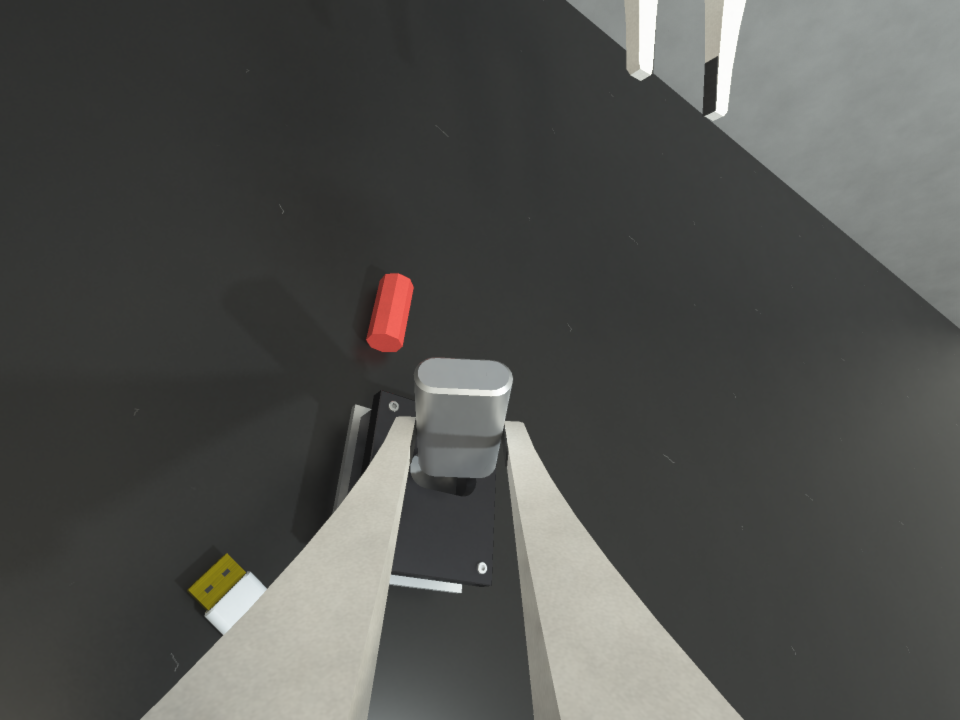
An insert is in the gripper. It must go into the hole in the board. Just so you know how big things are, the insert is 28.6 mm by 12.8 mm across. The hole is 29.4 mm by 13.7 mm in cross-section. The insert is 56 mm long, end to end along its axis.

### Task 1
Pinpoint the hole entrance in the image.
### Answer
[444, 474]
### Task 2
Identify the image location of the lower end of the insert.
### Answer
[457, 462]
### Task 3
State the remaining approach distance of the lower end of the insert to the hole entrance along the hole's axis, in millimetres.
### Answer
8.9 mm
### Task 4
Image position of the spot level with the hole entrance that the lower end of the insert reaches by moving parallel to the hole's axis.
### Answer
[444, 467]
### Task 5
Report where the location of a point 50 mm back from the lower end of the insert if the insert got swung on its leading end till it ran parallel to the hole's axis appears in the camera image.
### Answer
[547, 423]
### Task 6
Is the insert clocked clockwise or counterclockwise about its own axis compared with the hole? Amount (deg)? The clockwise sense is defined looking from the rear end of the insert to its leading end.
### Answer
Clockwise, 1°
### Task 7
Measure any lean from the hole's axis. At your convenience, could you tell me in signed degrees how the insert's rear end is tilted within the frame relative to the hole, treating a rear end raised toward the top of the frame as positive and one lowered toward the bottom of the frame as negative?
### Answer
+23°
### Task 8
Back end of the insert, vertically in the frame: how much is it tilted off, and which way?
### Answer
23°, up
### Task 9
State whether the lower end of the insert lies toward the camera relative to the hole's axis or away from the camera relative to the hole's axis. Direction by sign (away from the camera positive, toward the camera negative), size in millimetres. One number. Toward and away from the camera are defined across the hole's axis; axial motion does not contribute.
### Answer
1.1
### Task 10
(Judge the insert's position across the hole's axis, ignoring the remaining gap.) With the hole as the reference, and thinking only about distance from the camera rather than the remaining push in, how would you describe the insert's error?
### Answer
Further from the camera than the target
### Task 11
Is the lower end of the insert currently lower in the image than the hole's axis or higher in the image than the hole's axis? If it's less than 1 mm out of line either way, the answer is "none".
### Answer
Higher
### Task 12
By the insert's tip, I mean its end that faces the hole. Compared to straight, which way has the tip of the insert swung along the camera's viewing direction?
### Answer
Away from the camera
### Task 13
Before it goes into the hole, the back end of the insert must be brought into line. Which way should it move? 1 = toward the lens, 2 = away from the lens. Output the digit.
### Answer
2
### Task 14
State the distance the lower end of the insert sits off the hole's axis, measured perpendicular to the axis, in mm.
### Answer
2.4 mm
